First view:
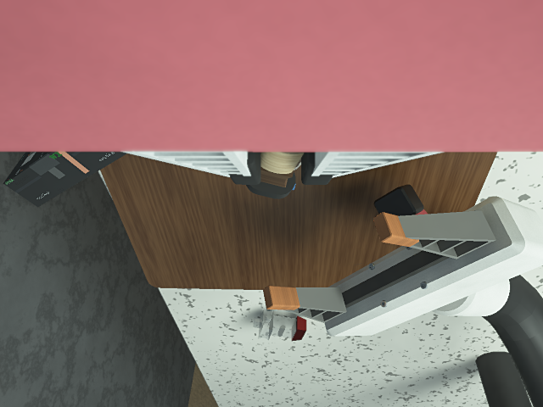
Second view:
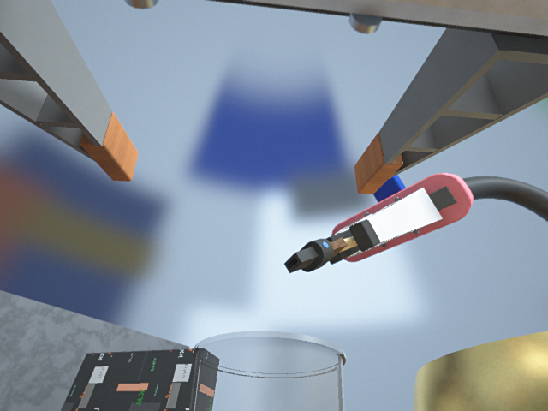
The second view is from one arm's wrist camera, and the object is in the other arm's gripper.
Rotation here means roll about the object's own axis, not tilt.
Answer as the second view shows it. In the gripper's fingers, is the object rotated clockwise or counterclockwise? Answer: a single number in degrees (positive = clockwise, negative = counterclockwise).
-12.4
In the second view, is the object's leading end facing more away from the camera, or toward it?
Toward
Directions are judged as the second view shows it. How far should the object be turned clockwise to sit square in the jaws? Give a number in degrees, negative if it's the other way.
+12.4
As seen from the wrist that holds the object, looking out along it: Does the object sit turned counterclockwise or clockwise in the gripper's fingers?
Clockwise
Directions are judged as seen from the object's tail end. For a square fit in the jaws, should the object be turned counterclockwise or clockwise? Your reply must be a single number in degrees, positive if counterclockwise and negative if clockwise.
+12.4
